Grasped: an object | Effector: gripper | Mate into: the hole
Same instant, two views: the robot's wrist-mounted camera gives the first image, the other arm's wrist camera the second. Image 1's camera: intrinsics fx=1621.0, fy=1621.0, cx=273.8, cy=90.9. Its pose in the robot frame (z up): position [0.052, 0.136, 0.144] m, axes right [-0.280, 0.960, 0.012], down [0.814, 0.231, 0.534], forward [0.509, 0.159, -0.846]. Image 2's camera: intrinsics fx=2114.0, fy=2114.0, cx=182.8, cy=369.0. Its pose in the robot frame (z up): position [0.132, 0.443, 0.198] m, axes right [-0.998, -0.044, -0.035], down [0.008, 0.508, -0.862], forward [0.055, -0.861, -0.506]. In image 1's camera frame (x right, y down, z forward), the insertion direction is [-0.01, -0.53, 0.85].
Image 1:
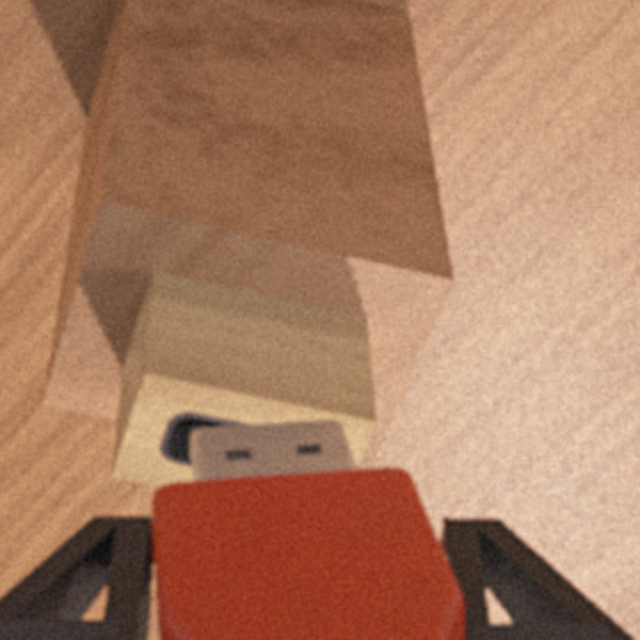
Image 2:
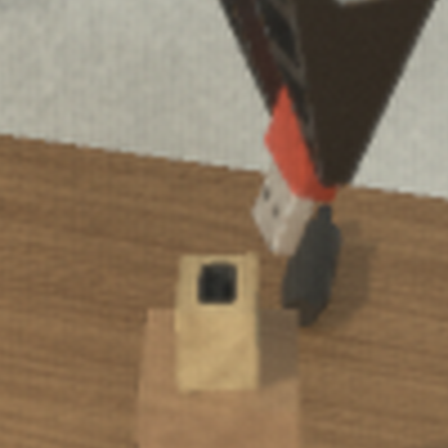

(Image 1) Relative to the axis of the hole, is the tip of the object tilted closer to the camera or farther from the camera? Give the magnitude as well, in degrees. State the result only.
19° farther
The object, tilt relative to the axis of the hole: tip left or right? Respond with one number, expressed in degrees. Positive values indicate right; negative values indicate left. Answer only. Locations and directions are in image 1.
-5
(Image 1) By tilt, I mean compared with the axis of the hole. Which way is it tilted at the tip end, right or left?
left
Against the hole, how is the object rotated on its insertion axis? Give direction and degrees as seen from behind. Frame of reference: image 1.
Anticlockwise 17°
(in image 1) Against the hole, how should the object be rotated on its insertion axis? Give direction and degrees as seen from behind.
Clockwise 17°
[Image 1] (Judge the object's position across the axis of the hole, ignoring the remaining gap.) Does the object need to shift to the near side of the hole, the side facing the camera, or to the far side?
far
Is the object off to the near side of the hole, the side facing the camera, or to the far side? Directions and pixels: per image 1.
near
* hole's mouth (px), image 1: (242, 449)
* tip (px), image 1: (267, 447)
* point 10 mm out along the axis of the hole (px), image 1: (242, 543)
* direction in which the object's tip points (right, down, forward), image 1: [-0.10, -0.22, 0.97]
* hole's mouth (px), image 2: (217, 284)
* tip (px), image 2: (272, 234)
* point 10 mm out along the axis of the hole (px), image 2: (215, 224)
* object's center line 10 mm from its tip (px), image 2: (295, 176)
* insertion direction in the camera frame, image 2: [0.04, 0.86, 0.51]
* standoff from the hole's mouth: 8.0 mm
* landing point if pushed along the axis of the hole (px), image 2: (273, 282)
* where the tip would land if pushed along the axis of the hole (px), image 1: (266, 374)
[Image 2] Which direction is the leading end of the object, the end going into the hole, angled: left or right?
left
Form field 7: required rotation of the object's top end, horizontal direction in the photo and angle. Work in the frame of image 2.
Left, 20°
